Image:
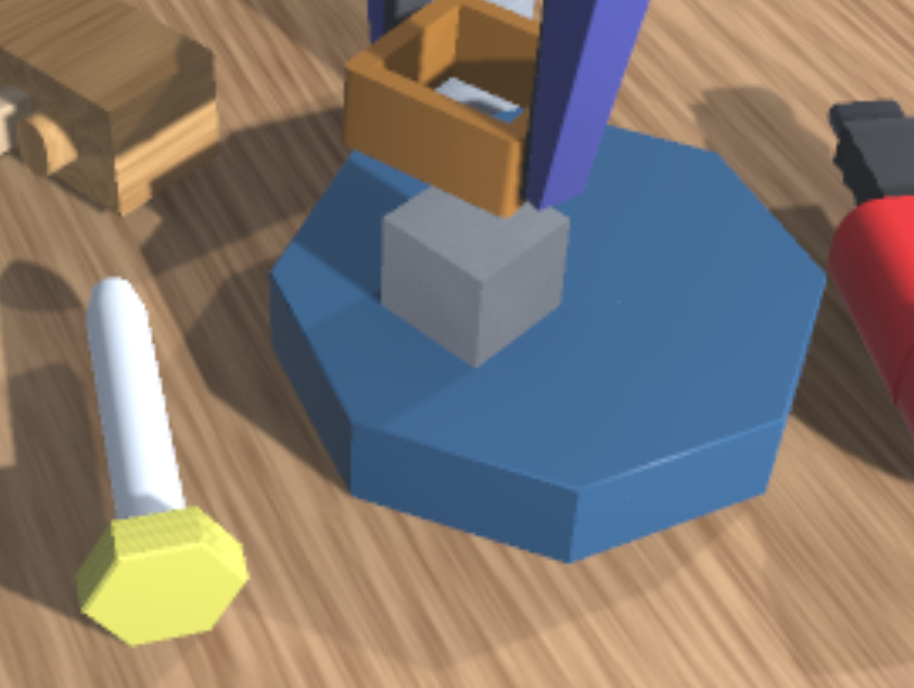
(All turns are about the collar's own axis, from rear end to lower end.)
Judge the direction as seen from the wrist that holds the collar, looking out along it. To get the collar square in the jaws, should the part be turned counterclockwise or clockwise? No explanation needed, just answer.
Clockwise

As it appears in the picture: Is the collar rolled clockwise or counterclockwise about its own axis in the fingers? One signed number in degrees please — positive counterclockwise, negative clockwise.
23

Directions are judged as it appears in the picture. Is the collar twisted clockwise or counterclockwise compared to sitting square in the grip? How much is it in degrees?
Counterclockwise, 23 degrees
